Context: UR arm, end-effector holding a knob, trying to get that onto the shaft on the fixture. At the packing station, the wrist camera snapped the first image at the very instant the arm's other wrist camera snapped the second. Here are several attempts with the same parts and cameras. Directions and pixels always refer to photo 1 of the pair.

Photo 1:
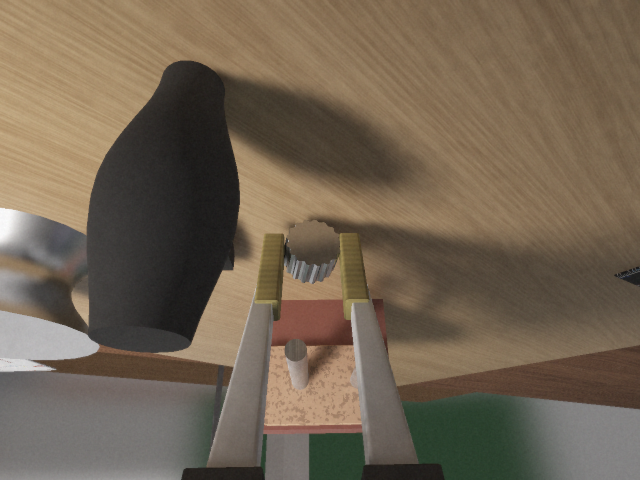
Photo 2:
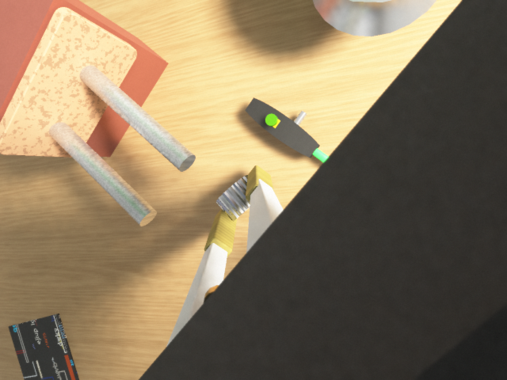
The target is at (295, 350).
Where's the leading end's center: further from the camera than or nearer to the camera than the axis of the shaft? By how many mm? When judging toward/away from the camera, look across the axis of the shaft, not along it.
Further, 31 mm
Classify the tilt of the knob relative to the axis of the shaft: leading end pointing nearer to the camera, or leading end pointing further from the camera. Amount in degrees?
Nearer, 5°

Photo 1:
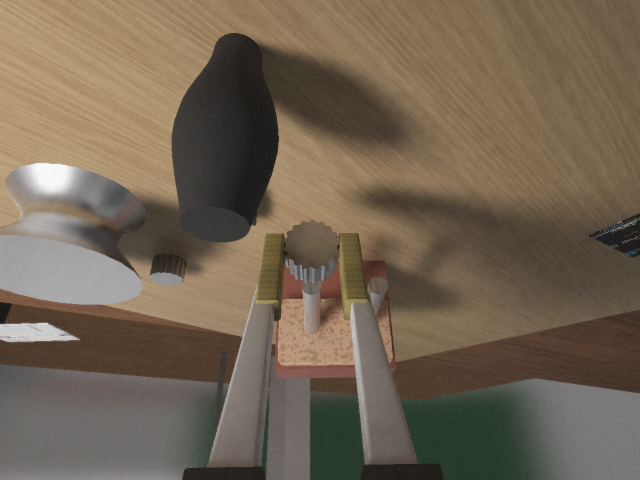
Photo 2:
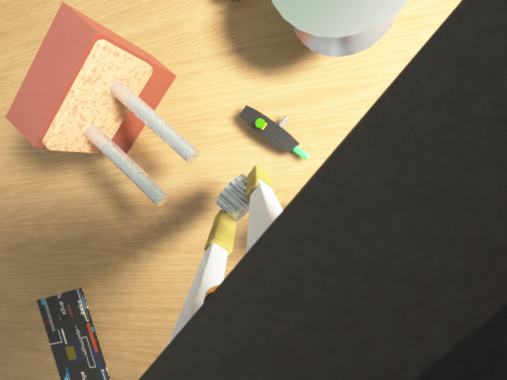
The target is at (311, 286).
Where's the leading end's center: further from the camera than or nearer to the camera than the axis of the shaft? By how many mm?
0 mm
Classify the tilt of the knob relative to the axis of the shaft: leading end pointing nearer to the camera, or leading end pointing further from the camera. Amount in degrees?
0°

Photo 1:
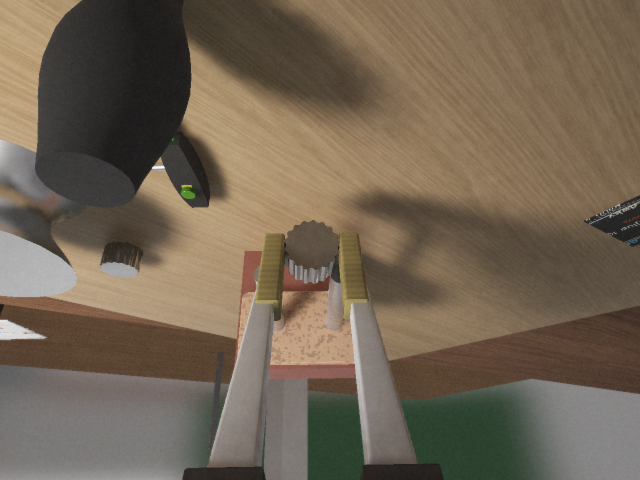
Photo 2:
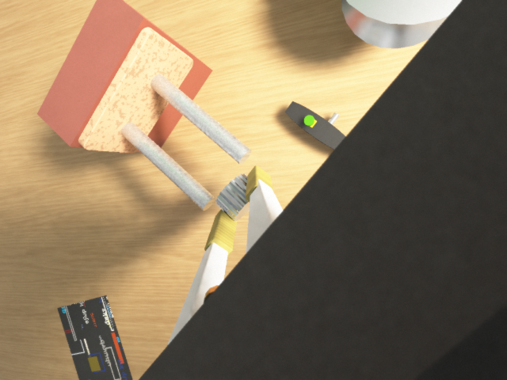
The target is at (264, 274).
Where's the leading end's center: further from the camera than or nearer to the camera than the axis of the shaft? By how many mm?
Further, 2 mm
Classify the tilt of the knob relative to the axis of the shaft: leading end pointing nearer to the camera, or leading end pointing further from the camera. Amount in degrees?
Further, 2°

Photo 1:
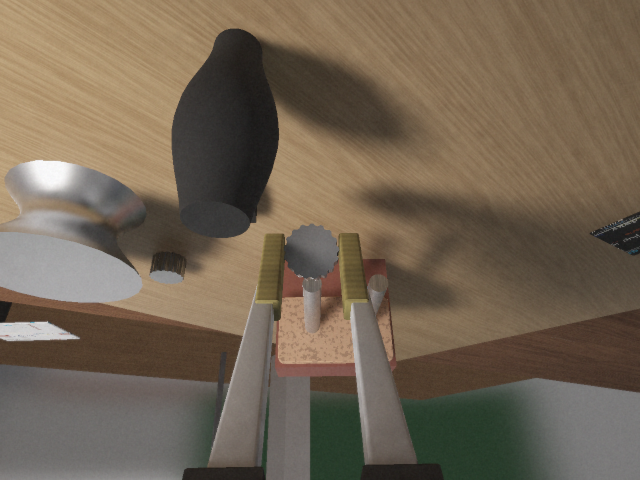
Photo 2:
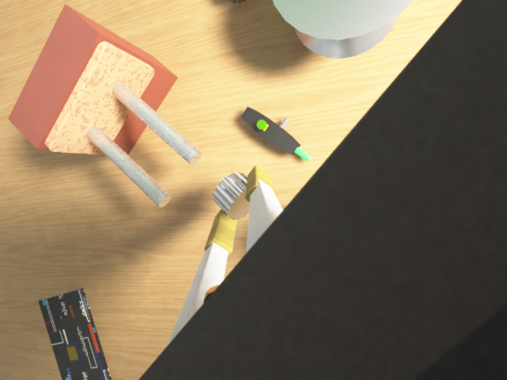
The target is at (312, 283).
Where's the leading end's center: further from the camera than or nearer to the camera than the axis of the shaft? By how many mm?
Further, 2 mm
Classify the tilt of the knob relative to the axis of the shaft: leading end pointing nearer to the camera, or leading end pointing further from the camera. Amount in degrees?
Further, 20°

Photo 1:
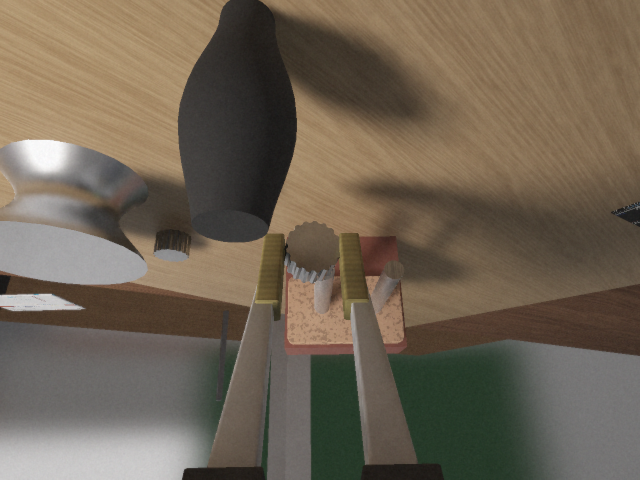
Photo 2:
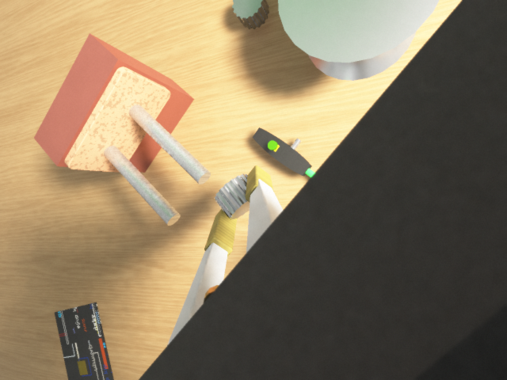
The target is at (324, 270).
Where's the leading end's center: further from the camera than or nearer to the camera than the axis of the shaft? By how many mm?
Nearer, 1 mm
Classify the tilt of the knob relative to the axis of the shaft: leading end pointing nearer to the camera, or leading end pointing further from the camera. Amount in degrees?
0°
